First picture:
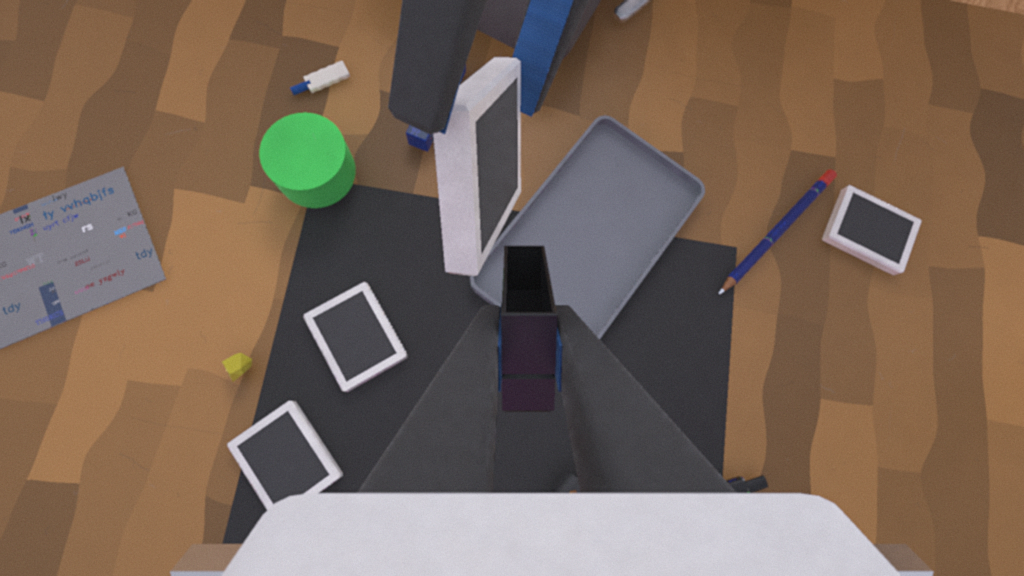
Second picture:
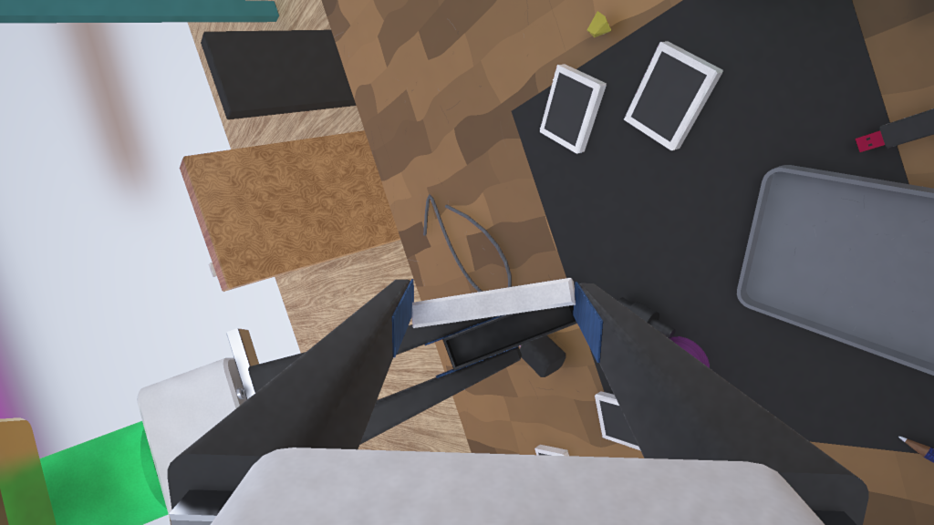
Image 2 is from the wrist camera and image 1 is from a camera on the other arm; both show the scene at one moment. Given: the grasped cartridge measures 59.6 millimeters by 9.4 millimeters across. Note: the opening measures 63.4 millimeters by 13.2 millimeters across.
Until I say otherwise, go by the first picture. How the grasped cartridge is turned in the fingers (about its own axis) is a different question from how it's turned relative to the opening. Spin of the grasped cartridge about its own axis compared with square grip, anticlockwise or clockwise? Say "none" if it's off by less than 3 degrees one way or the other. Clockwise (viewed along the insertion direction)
anticlockwise
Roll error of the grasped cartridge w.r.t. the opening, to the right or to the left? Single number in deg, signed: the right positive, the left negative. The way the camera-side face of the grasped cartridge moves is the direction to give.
-13
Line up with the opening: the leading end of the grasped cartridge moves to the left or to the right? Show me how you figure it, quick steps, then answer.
Leading end at [488, 229], opening at [526, 274]
Gap along the axis ≈ 14.8 mm
Pushed straight in, it lands at [488, 272]
Its miss has a component of 37.6 px to the left
Scale that way ≈ 2.98 px/mm
Offset = 37.6 / 2.98 = 12.6 mm
So: right
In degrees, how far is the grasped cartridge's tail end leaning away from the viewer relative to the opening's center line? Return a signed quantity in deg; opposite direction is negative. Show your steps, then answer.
If it were straight, the grasped cartridge would be seen about 75° from end-on
It's seen about 63° from end-on
Its tail end leans 75 - 63 = 12° toward the viewer, so its leading end points away from the viewer
So: -12
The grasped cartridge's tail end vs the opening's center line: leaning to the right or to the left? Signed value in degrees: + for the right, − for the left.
-1
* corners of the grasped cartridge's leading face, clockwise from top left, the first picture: [498, 194], [516, 196], [474, 276], [451, 273]
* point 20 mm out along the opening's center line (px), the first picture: [527, 215]
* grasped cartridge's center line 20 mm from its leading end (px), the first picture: [485, 171]
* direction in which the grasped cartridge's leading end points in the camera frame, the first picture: [0.01, 0.84, 0.54]
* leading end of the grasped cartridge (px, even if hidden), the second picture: [508, 302]
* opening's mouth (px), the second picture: [513, 329]
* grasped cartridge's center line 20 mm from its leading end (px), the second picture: [501, 302]
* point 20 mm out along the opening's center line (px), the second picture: [516, 330]
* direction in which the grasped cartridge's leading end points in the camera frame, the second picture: [0.22, 0.06, 0.97]
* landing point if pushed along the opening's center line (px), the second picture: [506, 303]
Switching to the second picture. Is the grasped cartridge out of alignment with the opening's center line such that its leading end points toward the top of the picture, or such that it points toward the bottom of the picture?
up
